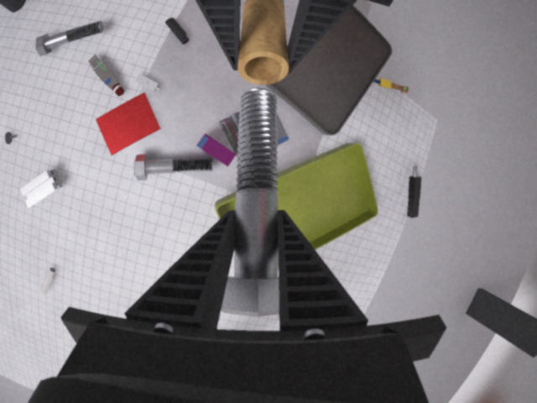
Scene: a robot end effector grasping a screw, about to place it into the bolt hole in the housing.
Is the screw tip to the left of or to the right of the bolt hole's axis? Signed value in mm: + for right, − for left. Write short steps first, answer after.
Tip at (258,98), bolt hole at (263,69)
Gap along the axis ≈ 21.6 mm
Pushed straight in, it lands at (259,69)
Its miss has a component of 3.8 px left
Scale that way ≈ 1.73 px/mm
Offset = 3.8 / 1.73 = 2.2 mm
Answer: -2.2
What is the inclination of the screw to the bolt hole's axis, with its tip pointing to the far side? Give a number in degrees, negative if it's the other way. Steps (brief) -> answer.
If it were straight, the screw would be seen about 53° from end-on
It's seen about 54° from end-on
Its back end leans 54 - 53 = 1° to the far side, so its tip points to the near side
Answer: -1
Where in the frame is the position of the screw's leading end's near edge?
(258,87)
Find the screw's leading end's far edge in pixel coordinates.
(258,107)
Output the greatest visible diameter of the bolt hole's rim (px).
37 px
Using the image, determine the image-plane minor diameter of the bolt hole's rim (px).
24 px
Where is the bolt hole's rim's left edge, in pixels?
(244,69)
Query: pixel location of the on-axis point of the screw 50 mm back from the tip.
(256,186)
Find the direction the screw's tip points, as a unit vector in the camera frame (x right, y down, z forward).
[0.00, -0.97, 0.24]
